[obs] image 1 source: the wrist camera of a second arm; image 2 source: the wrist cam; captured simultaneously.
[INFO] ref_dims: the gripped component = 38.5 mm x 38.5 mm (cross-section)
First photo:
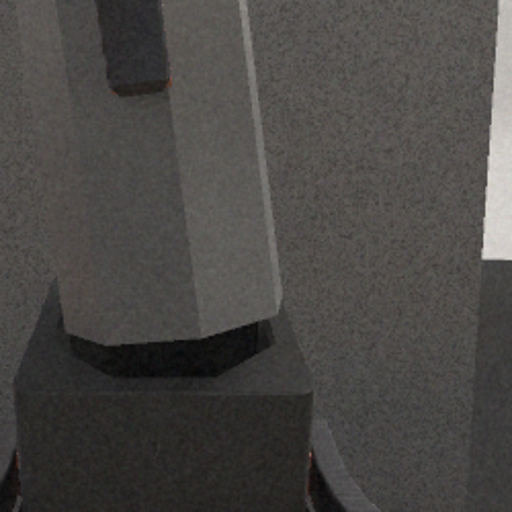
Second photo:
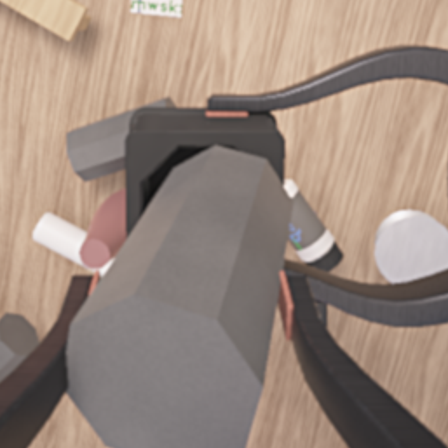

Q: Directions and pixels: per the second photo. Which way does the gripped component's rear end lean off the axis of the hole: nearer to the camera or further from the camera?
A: Further
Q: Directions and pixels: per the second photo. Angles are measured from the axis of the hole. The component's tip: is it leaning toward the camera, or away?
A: toward
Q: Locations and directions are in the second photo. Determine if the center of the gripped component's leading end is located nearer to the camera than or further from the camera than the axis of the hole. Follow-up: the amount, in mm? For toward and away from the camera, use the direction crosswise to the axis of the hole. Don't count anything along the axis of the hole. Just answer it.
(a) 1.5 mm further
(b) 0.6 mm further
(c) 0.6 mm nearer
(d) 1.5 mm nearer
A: d
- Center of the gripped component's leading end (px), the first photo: [176, 313]
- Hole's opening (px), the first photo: [163, 322]
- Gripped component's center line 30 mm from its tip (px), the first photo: [154, 153]
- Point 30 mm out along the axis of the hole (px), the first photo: [163, 176]
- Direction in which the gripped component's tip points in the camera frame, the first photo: [0.13, 0.99, 0.09]
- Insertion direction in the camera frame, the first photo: [0.00, 0.95, 0.32]
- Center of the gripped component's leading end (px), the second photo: [227, 207]
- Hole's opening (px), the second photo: [204, 208]
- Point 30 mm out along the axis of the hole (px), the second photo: [207, 245]
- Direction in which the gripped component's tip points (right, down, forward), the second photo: [0.22, -0.29, 0.93]
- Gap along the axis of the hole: 5.4 mm
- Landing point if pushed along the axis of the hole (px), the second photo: [226, 201]
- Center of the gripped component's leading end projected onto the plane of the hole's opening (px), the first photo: [176, 339]
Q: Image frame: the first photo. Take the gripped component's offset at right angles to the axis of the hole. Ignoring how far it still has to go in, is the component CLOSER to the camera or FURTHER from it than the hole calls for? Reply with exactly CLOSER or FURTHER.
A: CLOSER
